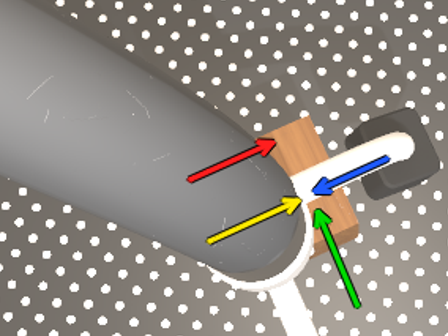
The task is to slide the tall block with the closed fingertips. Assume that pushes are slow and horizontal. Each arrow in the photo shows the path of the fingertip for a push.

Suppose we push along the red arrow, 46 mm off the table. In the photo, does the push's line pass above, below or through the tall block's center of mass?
Above it

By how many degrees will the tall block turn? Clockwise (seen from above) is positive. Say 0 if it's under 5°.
18
